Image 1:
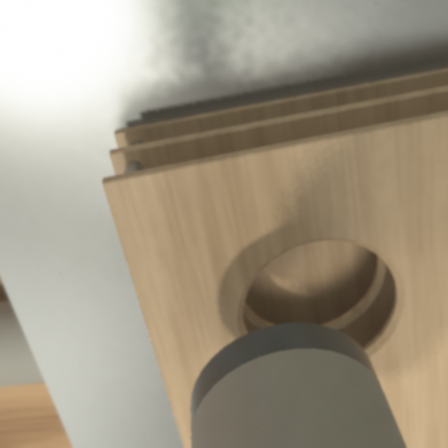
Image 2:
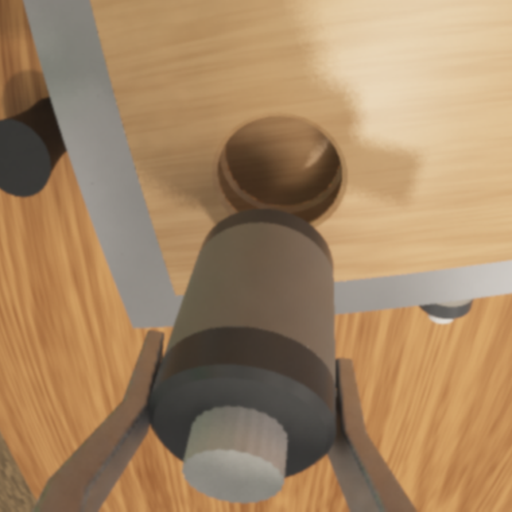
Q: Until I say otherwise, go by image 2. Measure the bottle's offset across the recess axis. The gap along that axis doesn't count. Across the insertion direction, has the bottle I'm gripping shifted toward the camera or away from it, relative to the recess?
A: It has shifted away from the camera.
